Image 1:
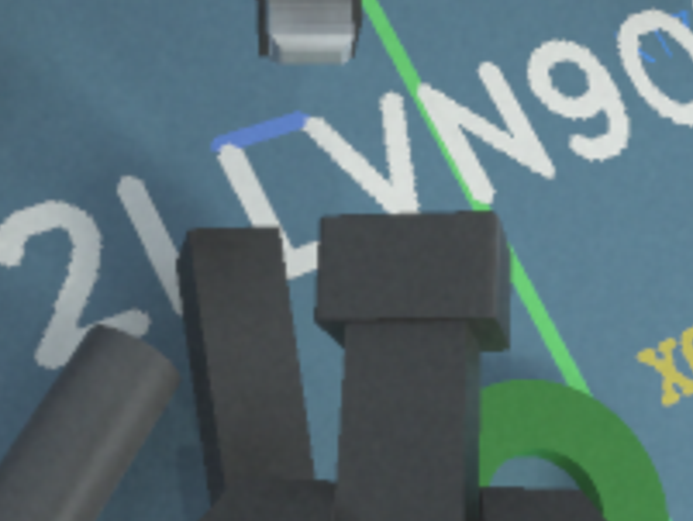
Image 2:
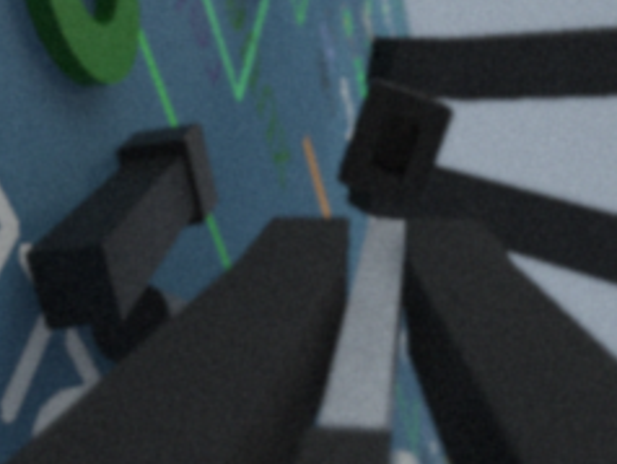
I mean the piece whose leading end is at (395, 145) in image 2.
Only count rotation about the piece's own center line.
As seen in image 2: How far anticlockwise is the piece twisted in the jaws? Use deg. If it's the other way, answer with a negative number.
-11
